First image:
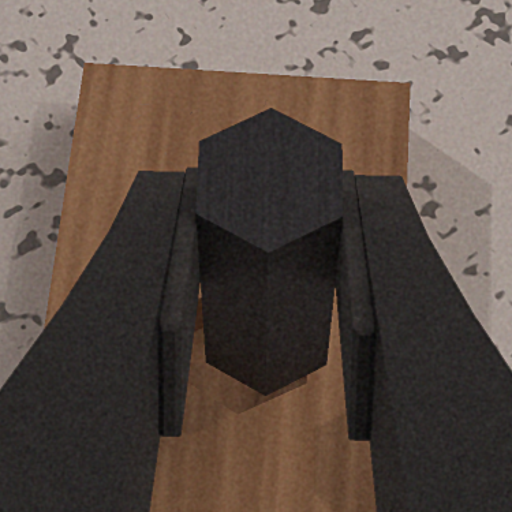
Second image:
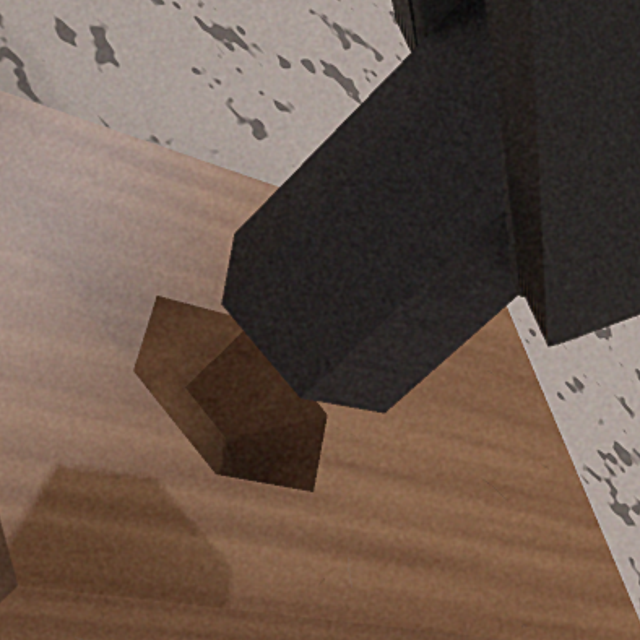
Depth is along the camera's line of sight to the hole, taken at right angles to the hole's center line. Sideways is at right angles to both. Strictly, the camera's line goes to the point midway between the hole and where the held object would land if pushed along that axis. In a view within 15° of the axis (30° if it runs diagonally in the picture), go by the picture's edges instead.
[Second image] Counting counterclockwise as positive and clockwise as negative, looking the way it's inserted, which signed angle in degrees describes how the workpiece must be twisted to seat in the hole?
-3°
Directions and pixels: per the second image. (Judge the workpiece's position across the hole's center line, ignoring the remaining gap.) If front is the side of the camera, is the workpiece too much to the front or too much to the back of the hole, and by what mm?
Too much to the front, 4.0 mm.
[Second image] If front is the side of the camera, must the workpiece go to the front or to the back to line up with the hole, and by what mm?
To the back, 4.0 mm.
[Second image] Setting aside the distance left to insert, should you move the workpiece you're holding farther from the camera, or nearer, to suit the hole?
Farther
